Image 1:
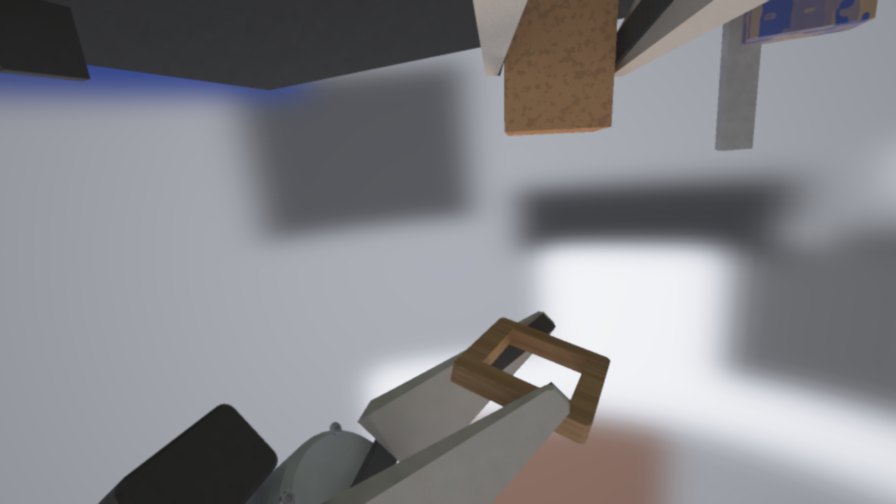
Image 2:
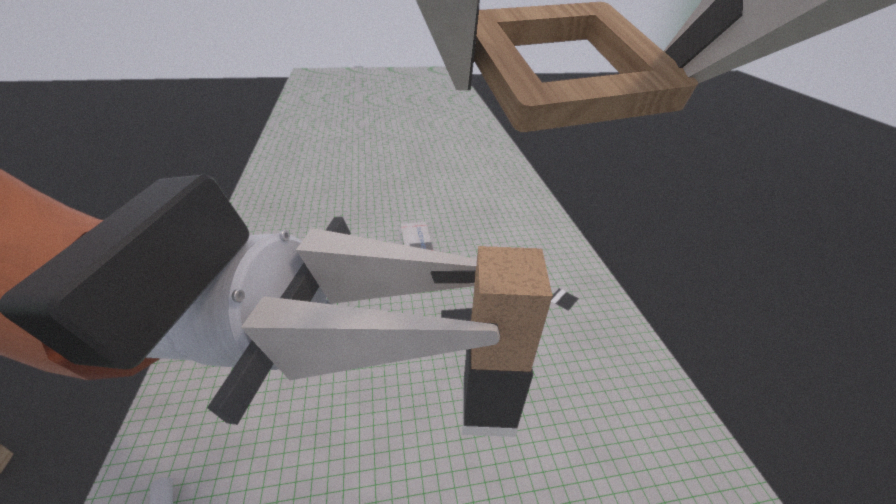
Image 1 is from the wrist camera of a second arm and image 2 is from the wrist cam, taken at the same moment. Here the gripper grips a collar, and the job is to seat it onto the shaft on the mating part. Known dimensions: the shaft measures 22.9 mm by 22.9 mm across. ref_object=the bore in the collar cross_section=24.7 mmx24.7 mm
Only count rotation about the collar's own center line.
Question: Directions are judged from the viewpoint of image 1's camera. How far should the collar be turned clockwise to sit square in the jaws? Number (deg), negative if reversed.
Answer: -18
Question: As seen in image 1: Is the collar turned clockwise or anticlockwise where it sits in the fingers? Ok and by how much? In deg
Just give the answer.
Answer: Clockwise, 18°
